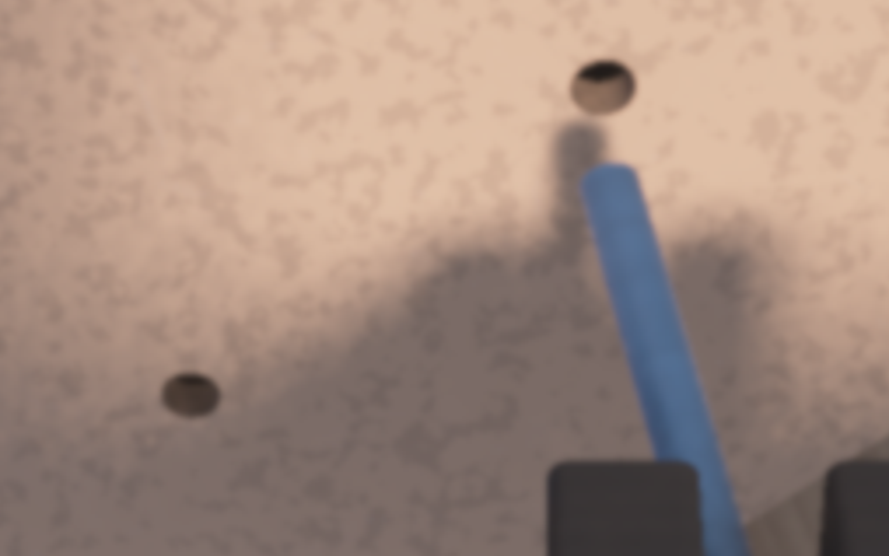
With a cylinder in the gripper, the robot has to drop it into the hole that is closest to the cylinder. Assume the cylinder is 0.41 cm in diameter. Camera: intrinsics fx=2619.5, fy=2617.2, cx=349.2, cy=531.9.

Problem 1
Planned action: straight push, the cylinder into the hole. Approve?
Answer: Not yet. Tilt the cylinder's back end 7 degrees to the left and 12 degrees nearer to the camera, pivoting on its tip. Shift the cylinder 1.1 mm nearer to the camera. Then slide it straight in.
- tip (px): (609, 183)
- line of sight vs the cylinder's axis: 48 degrees
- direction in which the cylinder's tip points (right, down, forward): [-0.15, -0.79, 0.59]
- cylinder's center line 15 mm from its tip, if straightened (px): (625, 325)
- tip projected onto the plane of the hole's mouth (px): (600, 101)
